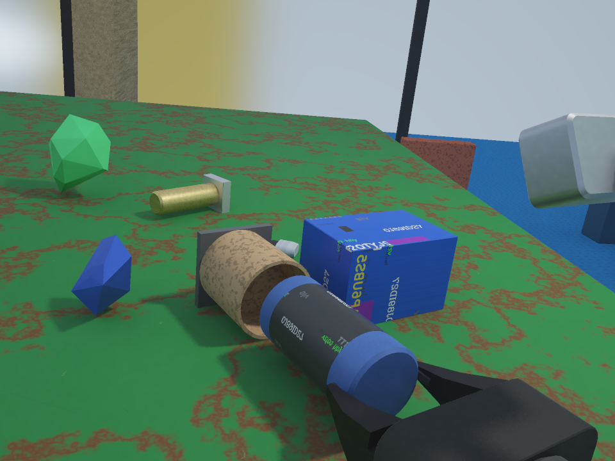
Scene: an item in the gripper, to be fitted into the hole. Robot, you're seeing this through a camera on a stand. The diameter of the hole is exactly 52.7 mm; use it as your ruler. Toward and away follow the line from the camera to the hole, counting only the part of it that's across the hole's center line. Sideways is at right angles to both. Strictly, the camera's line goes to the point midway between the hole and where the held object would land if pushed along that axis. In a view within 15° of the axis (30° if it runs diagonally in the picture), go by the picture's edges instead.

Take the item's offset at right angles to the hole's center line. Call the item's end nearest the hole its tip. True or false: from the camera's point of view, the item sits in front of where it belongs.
True
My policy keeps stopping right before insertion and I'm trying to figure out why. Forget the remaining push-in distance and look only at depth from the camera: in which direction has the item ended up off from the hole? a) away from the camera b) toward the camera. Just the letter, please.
b
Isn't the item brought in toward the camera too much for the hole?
Yes
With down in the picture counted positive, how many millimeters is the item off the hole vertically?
-2.4 mm
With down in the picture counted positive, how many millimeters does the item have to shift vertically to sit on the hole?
2.4 mm
